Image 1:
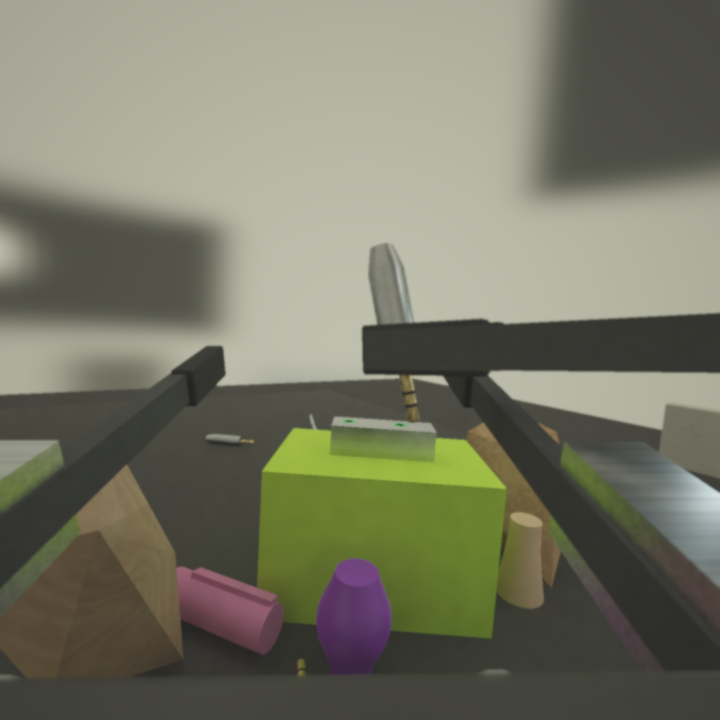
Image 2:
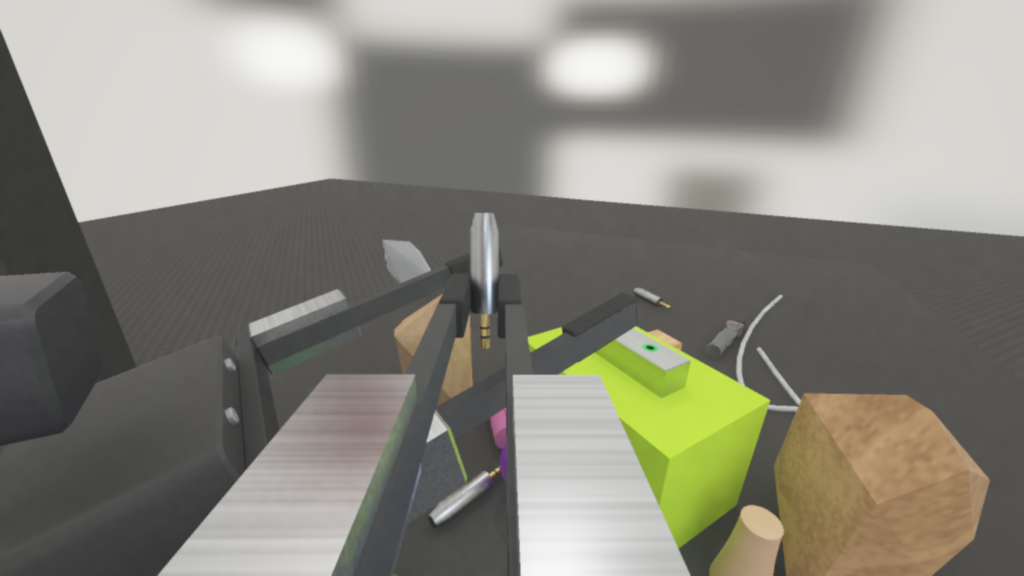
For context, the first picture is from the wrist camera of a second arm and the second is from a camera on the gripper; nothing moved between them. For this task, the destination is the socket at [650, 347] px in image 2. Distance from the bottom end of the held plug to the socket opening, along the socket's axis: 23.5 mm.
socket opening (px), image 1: [399, 424]
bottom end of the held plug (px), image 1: [413, 422]
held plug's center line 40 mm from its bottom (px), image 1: [387, 281]
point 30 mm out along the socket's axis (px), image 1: [404, 366]
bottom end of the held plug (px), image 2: [484, 348]
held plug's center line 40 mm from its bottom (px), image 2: [484, 240]
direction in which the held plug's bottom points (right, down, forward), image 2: [0.00, 0.99, 0.12]
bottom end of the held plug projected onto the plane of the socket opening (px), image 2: [485, 400]
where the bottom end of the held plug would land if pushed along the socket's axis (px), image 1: [407, 503]
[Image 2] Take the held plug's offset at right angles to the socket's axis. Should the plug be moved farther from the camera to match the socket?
Yes
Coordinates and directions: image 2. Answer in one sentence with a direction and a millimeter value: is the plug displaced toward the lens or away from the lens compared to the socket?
It is displaced 56.1 mm toward the lens.
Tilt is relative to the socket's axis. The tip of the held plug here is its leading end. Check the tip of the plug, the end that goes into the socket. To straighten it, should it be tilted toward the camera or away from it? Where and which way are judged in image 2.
Away from it
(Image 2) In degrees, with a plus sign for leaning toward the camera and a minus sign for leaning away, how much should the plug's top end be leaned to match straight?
+16°
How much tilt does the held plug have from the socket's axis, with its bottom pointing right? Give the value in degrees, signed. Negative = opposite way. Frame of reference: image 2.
4
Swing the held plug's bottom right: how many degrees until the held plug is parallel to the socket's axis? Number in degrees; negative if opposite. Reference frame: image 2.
-4
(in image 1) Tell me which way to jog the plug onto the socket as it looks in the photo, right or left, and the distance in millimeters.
Left, 4.9 millimeters
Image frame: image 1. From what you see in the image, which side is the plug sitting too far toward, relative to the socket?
The right
